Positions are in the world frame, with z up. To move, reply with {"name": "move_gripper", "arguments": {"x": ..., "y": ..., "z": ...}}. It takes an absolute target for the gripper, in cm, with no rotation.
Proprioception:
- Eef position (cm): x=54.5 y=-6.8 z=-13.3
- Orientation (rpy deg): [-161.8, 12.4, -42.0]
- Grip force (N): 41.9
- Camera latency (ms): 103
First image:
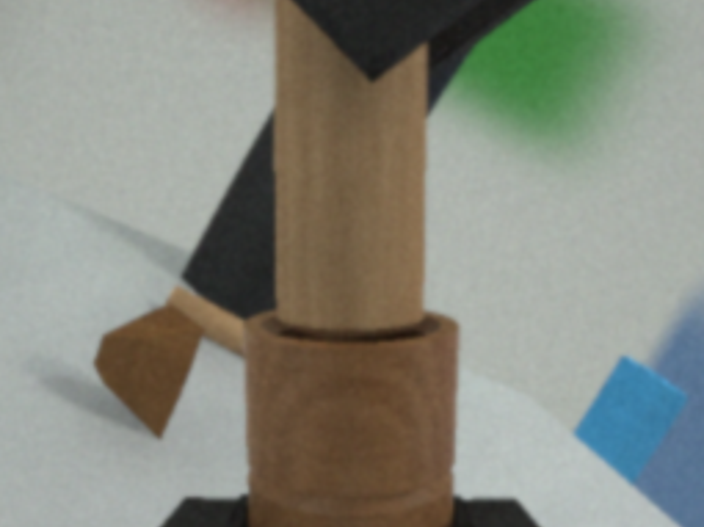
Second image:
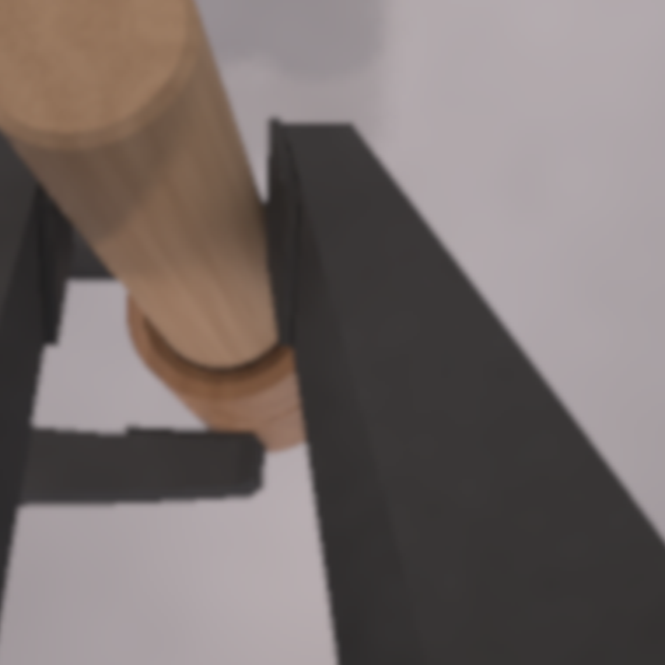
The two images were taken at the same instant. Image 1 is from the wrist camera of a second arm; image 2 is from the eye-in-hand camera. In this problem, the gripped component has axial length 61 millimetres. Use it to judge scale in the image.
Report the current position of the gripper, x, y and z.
x=54.5 y=-6.8 z=-13.3
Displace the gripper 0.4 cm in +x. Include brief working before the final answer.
Now at x=54.5 y=-6.8 z=-13.3
Move by x=0.4 y=0.0 z=0.0
x: 54.5 + 0.4 = 54.9
y: -6.8 + 0.0 = -6.8
z: -13.3 + 0.0 = -13.3
Answer: {"name": "move_gripper", "arguments": {"x": 54.9, "y": -6.8, "z": -13.3}}
